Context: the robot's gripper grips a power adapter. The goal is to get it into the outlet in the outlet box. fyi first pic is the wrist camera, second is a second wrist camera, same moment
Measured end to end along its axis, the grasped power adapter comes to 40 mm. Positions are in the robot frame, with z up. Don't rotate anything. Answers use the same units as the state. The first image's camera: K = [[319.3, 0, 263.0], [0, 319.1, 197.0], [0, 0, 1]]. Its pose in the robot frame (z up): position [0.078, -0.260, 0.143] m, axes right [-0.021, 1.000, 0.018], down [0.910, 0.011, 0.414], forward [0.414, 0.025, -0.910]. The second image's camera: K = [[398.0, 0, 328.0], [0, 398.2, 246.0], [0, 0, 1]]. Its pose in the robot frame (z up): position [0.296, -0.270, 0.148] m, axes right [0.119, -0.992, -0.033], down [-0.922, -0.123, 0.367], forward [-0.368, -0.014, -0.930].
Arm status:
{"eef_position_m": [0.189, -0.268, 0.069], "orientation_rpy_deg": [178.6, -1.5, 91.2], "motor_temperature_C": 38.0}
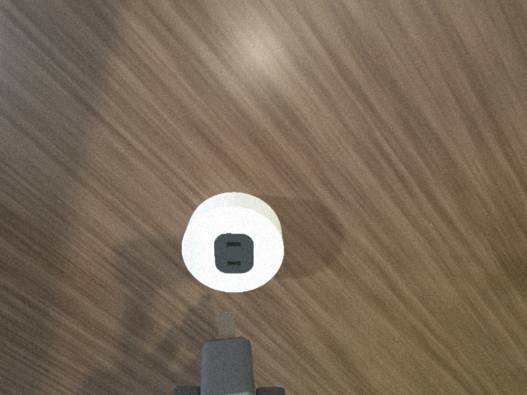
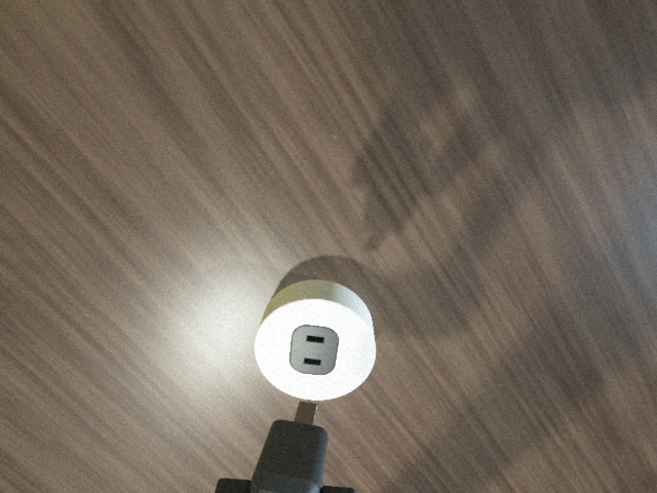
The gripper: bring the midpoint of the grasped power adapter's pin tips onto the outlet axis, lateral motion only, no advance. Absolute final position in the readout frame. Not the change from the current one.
[0.185, -0.268, 0.069]

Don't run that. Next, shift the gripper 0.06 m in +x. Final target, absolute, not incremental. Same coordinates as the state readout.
[0.249, -0.268, 0.069]
